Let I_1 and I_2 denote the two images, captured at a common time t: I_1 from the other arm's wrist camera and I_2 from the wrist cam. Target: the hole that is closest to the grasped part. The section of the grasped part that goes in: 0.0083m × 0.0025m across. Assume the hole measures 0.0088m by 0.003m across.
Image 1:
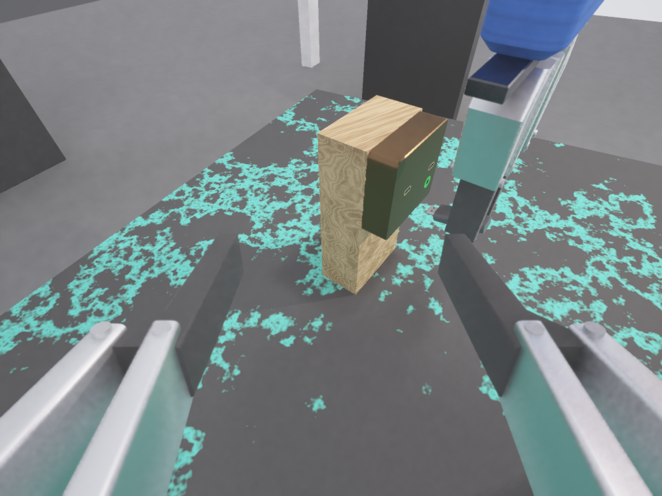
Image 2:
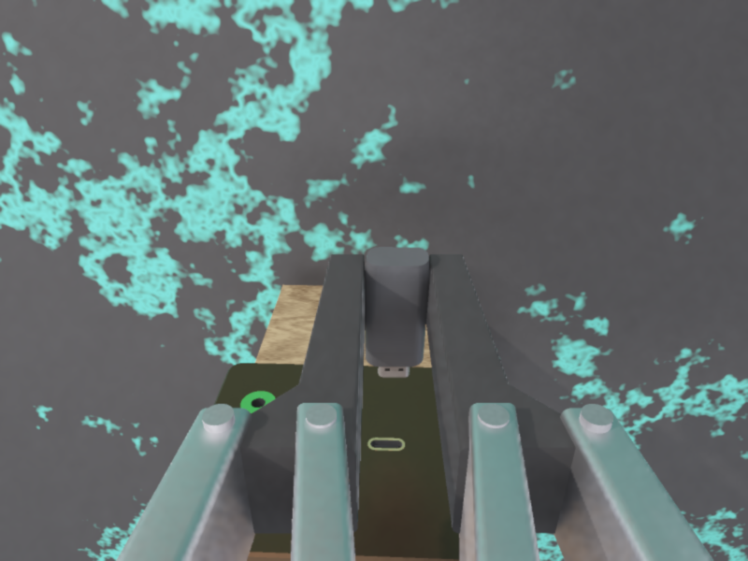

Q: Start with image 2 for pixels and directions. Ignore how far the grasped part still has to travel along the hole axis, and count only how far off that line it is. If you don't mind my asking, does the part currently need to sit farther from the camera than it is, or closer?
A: closer

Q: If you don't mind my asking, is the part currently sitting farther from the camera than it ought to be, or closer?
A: farther

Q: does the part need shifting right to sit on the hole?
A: no

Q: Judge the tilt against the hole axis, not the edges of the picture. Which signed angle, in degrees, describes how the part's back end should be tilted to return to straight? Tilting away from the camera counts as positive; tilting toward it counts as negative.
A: +11°
